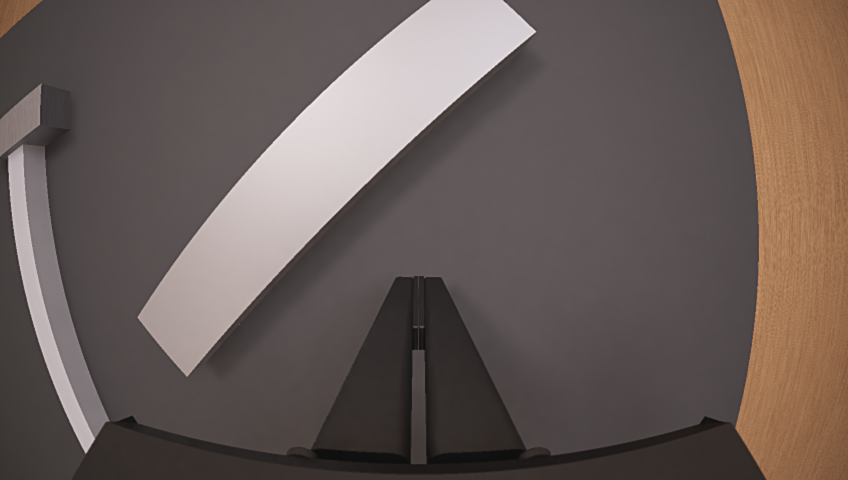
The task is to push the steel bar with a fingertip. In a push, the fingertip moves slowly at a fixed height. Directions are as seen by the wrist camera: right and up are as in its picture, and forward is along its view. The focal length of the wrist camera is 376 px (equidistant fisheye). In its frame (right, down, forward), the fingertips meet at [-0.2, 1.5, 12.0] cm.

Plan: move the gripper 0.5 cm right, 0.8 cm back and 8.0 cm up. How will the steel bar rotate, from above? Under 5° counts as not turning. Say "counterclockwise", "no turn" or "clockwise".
counterclockwise

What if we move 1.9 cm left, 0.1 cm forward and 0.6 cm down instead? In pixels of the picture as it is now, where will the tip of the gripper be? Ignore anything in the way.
[360, 303]
